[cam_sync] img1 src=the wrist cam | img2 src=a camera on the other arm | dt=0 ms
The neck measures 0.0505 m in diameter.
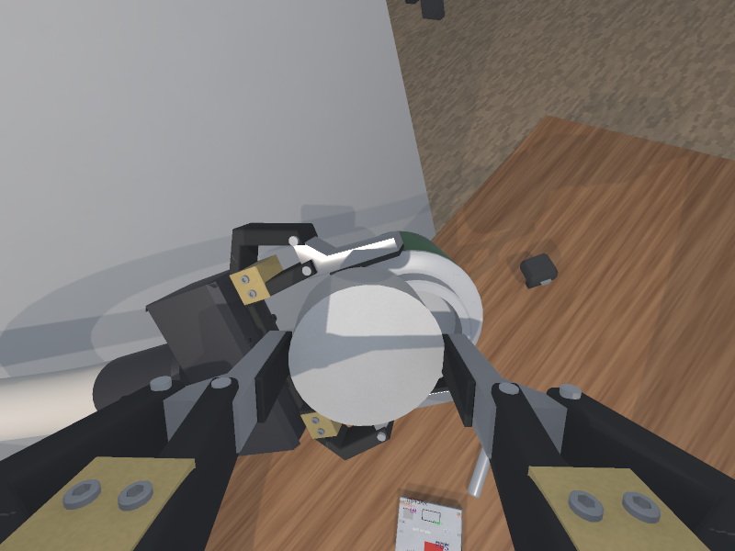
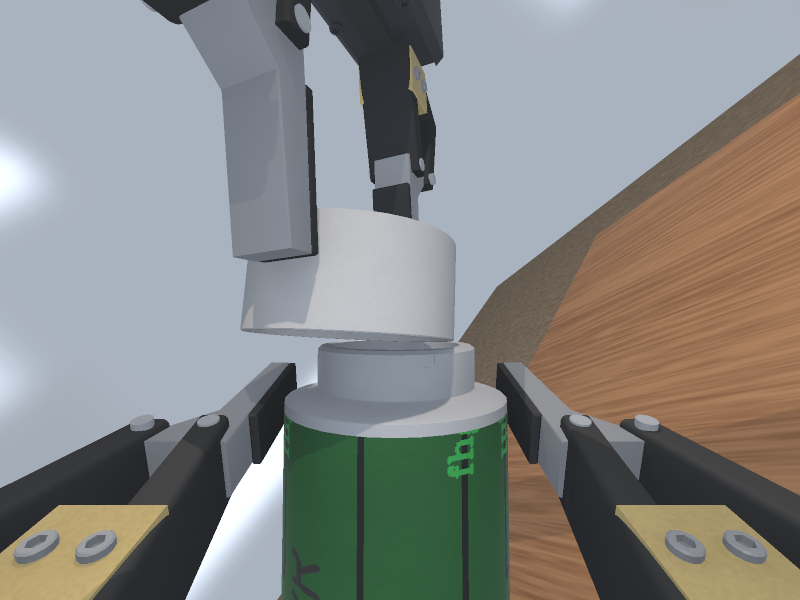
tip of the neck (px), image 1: (415, 335)
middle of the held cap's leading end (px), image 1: (362, 329)
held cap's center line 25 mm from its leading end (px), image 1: (368, 358)
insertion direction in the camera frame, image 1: [0.01, -0.26, 0.97]
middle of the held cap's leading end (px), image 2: (350, 336)
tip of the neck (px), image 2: (396, 344)
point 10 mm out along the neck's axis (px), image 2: (396, 313)
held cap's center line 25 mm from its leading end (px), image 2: (356, 248)
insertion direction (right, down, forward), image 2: [0.00, 1.00, -0.05]
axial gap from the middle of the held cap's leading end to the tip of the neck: 3.5 mm
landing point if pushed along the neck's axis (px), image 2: (350, 349)
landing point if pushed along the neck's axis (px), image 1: (362, 326)

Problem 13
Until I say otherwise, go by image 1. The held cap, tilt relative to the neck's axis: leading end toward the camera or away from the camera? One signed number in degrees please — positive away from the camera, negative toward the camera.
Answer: -1.1

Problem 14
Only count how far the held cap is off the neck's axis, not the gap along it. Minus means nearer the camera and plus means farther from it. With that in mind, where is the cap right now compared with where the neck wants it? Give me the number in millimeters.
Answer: -6.9 mm

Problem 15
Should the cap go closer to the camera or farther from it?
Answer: Farther

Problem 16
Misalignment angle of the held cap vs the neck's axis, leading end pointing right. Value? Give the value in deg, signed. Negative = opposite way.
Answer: -6.0

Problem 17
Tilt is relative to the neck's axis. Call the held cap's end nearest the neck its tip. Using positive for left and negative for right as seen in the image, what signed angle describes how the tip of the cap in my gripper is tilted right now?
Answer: 6.0°

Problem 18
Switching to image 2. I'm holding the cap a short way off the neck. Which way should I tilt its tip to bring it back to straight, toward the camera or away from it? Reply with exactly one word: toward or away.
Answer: away

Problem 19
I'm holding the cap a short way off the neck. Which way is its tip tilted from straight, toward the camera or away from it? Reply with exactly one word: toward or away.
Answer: toward
